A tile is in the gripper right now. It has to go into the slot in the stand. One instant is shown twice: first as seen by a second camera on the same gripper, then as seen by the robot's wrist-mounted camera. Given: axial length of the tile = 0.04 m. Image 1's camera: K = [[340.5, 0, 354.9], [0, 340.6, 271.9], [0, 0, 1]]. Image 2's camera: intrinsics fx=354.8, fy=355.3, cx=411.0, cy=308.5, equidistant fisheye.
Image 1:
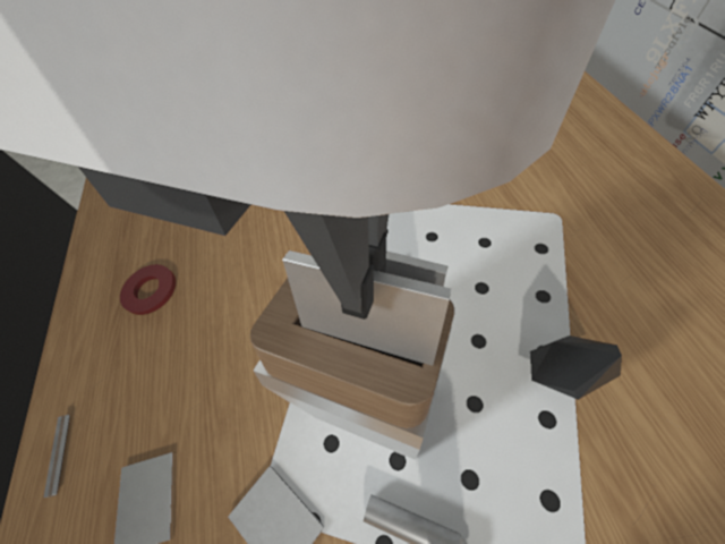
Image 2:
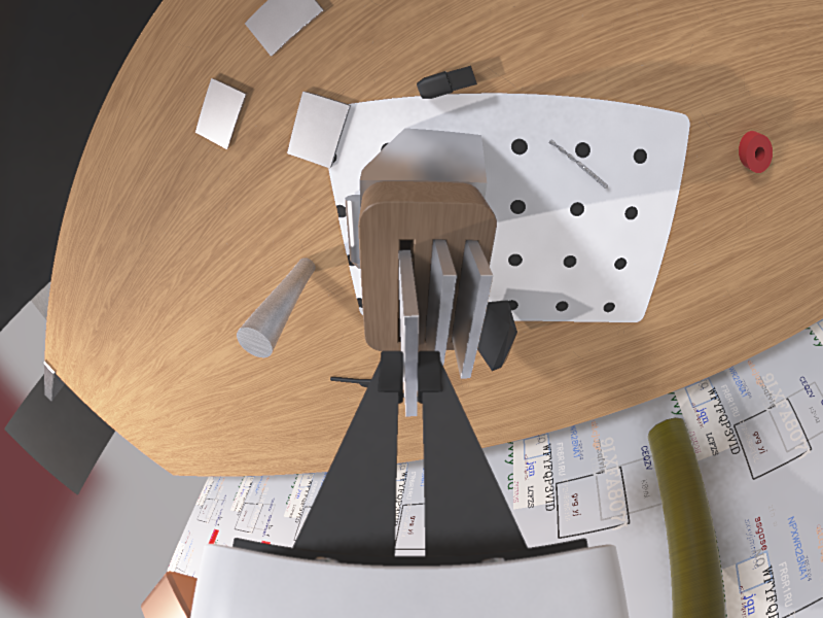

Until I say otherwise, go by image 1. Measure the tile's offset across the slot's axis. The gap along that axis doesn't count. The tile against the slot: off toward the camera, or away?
toward the camera
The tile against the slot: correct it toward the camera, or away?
away
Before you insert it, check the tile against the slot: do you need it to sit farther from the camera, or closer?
Farther
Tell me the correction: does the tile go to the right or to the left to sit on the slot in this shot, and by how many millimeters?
To the left, 3.6 millimeters
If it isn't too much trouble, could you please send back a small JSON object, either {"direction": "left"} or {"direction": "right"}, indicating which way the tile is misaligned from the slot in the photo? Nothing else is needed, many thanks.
{"direction": "right"}
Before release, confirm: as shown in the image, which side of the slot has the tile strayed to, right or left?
Right
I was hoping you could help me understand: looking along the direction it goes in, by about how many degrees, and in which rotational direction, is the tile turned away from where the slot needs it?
2° counterclockwise
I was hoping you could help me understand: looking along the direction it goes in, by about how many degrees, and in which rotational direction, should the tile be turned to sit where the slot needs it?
2° clockwise
